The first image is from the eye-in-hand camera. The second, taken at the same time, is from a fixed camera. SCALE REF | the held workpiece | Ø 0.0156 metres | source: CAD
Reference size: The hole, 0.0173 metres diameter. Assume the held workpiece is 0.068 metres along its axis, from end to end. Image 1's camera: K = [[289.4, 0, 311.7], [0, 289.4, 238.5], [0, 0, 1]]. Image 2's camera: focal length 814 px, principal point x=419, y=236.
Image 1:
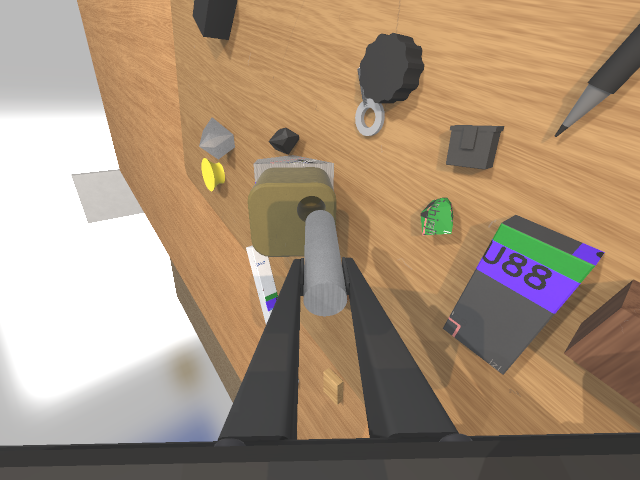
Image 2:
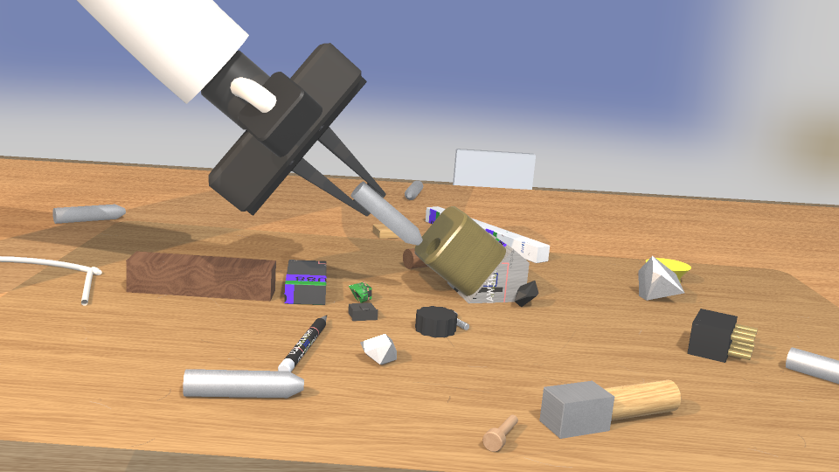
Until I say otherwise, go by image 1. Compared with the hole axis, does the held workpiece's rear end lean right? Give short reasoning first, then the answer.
Tip at x=319, y=215
50 mm back along its center line: x=323, y=269
If it were straight, that would be at x=325, y=258
The difference has a component of 3.8 px left
At about 2.47 px/mm, that's 3.8 / 2.47 = 1.5 mm
Its rear end leans asin(1.5 / 50) = 2° that way, so its tip points right
Answer: No
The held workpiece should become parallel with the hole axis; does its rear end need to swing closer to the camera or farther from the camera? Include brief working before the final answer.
If it were straight, the held workpiece would be seen about 20° from end-on
It's seen about 26° from end-on
Its rear end leans 26 - 20 = 6° farther from the camera, so its tip points closer to the camera
Answer: Closer
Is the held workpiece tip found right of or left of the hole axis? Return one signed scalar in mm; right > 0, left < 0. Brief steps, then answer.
Tip at x=319, y=215, hole at x=311, y=210
Gap along the axis ≈ 11.6 mm
Pushed straight in, it lands at x=318, y=209
Its miss has a component of 7.0 px right
Scale that way ≈ 1.68 px/mm
Offset = 7.0 / 1.68 = 4.2 mm
Answer: 4.2
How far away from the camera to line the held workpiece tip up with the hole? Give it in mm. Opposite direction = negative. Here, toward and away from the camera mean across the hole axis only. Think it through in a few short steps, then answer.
Image 1: tip at x=319, y=215, hole at x=311, y=210
Image 2: tip at x=420, y=242, hole at x=433, y=246
Let g be the gap along the axis, d the offset away from image 1's camera, and s the offset to the right in image 1
s ≈ 4.2 mm
In image 1 it looks 3.5 mm out along the axis: 0.32 g + 0.95 d - 0.04 s = 3.5
In image 2 it looks 10.3 mm out along the axis: 0.91 g + 0.42 d - 0.04 s = 10.3
Solving: g = 11.5 mm, d = 0.0 mm
Answer: 0.0
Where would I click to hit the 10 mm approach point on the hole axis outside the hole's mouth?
x=311, y=215
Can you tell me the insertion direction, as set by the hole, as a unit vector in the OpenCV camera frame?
[-0.03, -0.41, 0.91]
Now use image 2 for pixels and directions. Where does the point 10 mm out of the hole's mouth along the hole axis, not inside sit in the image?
x=424, y=239
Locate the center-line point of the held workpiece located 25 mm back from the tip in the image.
x=397, y=223
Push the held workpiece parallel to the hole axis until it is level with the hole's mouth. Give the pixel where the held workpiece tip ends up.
x=430, y=250
